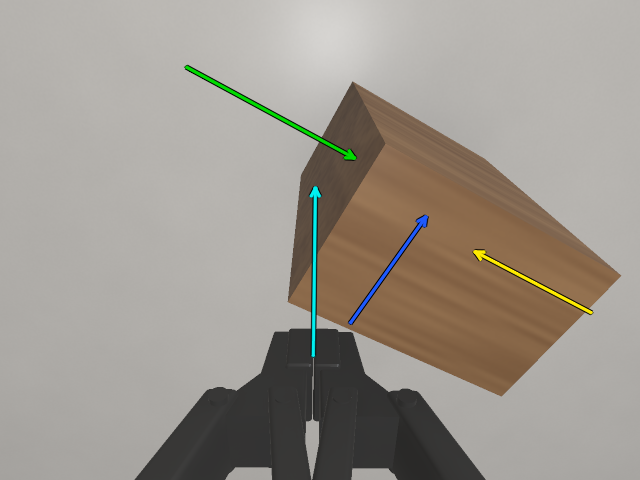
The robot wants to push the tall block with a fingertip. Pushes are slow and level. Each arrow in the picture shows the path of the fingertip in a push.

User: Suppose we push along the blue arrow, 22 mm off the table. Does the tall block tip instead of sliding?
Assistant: No
